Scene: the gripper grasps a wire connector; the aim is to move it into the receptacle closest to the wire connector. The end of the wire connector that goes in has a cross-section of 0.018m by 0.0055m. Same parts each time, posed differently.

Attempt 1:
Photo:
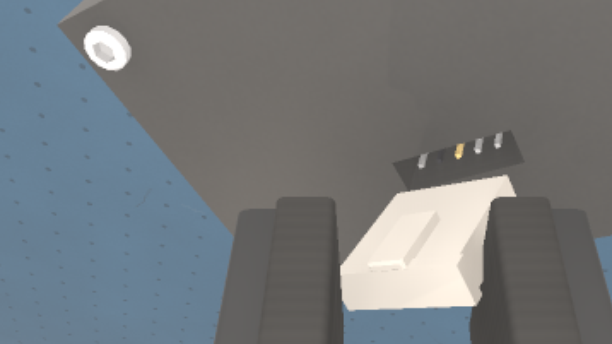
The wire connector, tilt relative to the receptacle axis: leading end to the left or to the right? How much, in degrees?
15 degrees right
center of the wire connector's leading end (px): (457, 199)
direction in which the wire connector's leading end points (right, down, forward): [0.45, -0.61, 0.65]

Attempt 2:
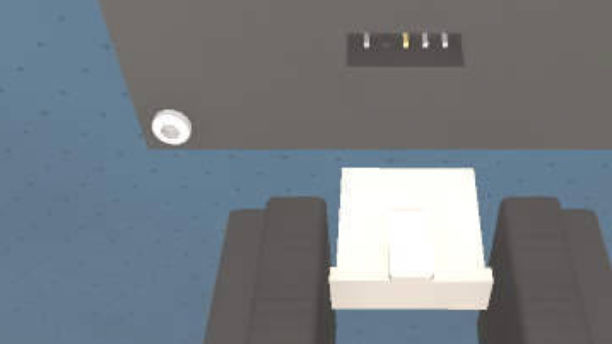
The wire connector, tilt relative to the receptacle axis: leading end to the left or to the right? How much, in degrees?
0 degrees
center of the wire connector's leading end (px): (407, 180)
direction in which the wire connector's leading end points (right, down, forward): [0.01, -0.78, 0.62]

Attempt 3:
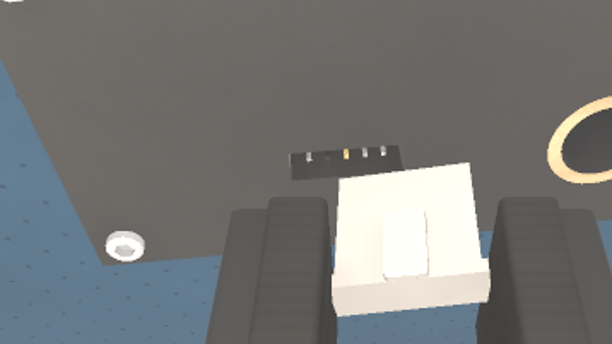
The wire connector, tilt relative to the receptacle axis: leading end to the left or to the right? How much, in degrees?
7 degrees right
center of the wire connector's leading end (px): (406, 183)
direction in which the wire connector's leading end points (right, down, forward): [0.00, -0.76, 0.65]

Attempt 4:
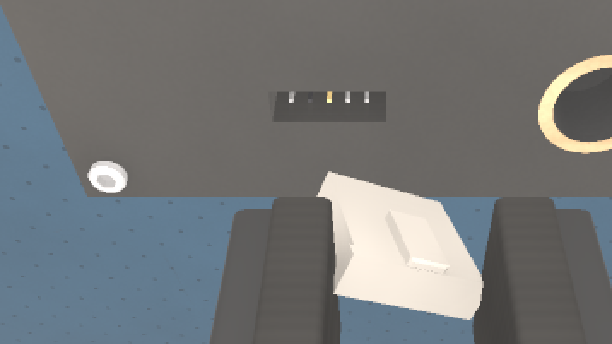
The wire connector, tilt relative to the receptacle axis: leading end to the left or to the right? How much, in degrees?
13 degrees left
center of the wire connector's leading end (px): (378, 202)
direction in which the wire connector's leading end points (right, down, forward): [-0.24, -0.60, 0.77]

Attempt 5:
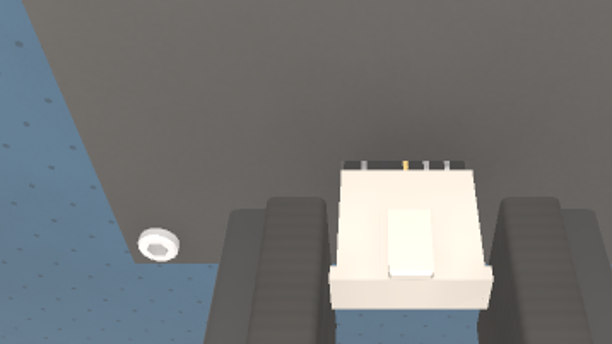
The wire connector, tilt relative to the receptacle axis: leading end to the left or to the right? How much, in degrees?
0 degrees
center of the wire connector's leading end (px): (406, 183)
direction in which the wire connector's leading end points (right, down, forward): [0.00, -0.76, 0.65]

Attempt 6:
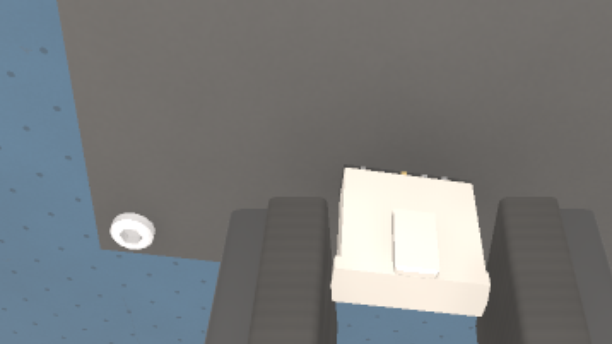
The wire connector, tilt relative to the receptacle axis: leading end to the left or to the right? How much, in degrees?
0 degrees
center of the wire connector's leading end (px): (405, 189)
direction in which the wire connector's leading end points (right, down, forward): [-0.01, -0.71, 0.70]
